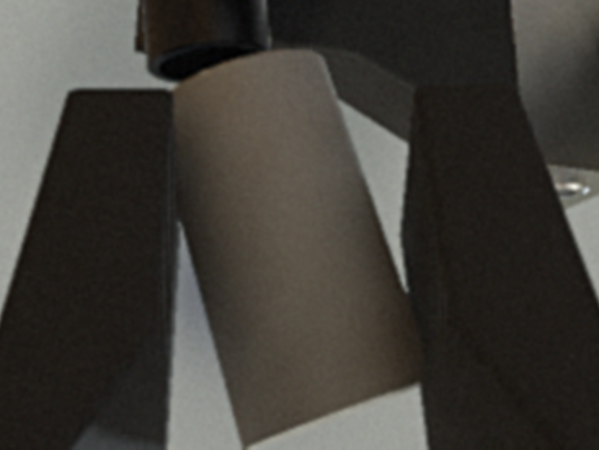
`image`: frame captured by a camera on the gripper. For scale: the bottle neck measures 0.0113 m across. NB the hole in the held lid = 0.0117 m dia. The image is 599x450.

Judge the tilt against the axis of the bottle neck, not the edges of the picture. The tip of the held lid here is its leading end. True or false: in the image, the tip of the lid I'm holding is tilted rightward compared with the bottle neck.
False
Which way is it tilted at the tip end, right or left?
left
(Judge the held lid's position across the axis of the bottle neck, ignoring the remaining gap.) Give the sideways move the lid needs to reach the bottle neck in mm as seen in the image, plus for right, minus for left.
-2.3 mm
